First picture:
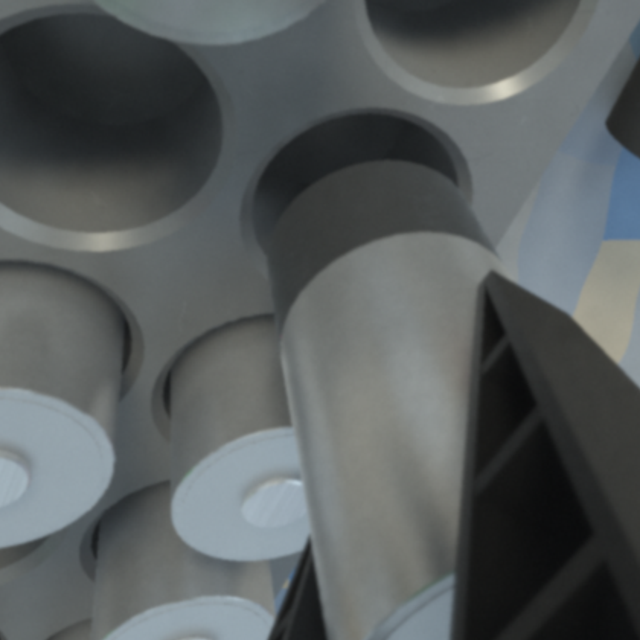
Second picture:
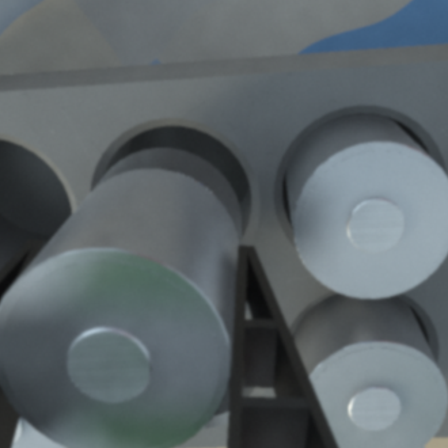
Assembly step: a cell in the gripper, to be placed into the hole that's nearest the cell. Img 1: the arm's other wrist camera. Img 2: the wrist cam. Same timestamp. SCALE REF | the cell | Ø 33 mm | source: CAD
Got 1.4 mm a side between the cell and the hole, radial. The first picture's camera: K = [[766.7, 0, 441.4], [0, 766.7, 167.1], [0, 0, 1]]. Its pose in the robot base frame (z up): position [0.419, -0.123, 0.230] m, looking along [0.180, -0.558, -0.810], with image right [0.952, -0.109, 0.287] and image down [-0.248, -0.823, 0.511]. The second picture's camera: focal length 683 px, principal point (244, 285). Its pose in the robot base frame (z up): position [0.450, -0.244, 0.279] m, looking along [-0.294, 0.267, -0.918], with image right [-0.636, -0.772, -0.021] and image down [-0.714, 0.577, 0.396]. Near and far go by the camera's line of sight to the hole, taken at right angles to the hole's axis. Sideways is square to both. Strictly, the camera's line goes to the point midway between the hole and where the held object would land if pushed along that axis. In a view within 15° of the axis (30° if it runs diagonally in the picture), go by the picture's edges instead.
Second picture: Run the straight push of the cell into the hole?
Yes. It's lined up and straight, so guide it straight in.

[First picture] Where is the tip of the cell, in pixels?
(374, 250)

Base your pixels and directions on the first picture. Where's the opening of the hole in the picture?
(361, 213)

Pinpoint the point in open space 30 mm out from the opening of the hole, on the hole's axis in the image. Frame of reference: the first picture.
(405, 335)

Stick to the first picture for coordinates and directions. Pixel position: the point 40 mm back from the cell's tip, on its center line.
(449, 460)

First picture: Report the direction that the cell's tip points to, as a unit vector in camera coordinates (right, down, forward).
[-0.29, -0.51, 0.81]

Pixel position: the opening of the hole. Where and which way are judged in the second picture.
(175, 204)

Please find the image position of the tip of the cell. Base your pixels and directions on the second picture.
(166, 222)

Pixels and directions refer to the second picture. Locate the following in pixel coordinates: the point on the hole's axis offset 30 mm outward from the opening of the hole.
(157, 249)

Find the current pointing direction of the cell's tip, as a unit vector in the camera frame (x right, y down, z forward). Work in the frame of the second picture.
[0.02, -0.40, 0.92]

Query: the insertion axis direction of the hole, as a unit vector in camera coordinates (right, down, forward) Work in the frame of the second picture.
[0.02, -0.40, 0.92]

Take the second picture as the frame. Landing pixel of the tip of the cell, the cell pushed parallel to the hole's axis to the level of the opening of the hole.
(172, 207)

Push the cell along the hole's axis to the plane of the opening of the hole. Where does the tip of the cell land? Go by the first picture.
(359, 209)
